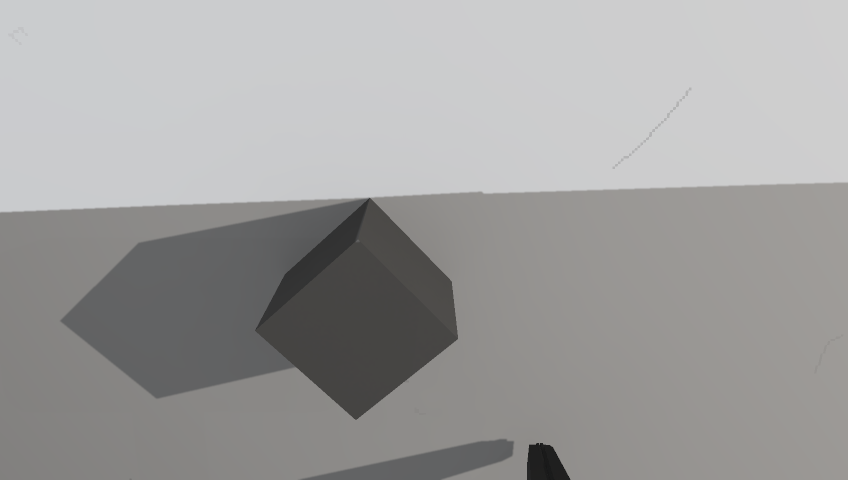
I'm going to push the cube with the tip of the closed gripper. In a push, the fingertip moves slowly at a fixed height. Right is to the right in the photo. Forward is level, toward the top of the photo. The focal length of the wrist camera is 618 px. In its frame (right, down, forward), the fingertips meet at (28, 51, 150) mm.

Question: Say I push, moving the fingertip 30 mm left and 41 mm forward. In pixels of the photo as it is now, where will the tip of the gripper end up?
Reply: (413, 300)

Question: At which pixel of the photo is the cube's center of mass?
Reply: (363, 303)

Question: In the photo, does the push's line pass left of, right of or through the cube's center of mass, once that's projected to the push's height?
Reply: Right of it

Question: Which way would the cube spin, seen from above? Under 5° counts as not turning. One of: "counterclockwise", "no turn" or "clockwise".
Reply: counterclockwise
